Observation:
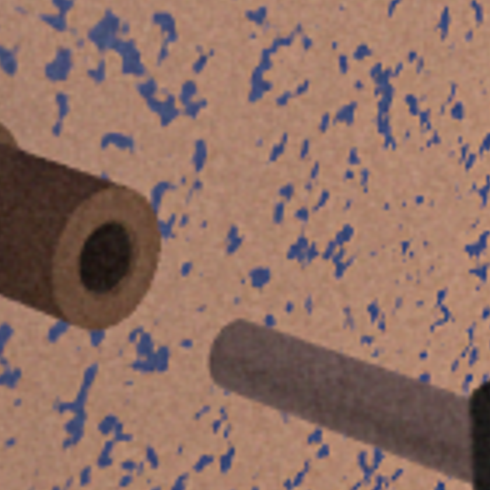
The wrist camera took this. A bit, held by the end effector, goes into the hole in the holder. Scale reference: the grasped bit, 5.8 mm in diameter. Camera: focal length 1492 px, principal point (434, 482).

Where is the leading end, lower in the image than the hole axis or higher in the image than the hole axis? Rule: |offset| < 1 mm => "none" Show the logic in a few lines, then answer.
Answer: Leading end at (229, 352), hole at (108, 259)
Gap along the axis ≈ 15.0 mm
Pushed straight in, it lands at (94, 298)
Its miss has a component of 41.6 px down in the image
Scale that way ≈ 11.85 px/mm
Offset = 41.6 / 11.85 = 3.5 mm
Answer: lower
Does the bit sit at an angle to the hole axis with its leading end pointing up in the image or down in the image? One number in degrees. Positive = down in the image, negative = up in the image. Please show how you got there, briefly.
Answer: Leading end at (229, 352)
20 mm back along its center line: (429, 426)
If it were straight, that would be at (434, 434)
The difference has a component of 6.1 px up in the image
At about 13.61 px/mm, that's 6.1 / 13.61 = 0.4 mm
Its rear end leans asin(0.4 / 20) = 1° that way, so its leading end points down in the image
Answer: 1
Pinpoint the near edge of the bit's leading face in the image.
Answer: (211, 345)
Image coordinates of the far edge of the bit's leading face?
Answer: (246, 358)
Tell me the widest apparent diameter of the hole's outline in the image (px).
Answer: 74 px
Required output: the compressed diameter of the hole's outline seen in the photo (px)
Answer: 50 px
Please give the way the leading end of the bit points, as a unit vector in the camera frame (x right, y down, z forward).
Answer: [-0.80, -0.31, 0.51]
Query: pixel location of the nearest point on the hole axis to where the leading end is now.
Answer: (245, 311)
